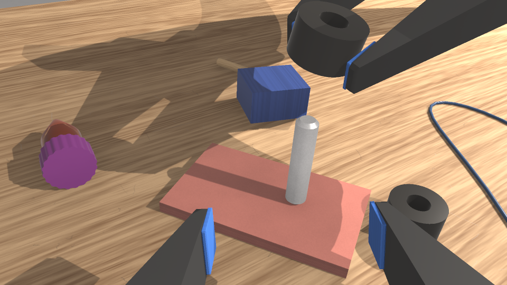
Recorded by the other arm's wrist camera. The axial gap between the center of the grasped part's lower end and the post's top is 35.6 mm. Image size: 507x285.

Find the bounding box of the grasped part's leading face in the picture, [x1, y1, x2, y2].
[286, 37, 352, 77]

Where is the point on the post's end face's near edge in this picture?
[307, 123]

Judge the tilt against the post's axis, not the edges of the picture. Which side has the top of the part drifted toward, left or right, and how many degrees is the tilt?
Right, 11°

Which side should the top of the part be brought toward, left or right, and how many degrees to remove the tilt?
Left, 11°

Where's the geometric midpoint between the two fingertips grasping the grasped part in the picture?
[318, 56]

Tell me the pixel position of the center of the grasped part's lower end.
[320, 56]

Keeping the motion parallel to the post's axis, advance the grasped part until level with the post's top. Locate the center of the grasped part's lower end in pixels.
[309, 120]

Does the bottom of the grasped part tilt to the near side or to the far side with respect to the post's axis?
Far side

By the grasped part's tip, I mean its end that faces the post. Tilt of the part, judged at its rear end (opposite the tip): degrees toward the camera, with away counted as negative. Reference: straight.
7°

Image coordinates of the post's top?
[307, 119]

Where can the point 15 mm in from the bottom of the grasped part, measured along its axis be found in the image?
[330, 28]

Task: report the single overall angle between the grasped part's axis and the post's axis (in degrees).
13°
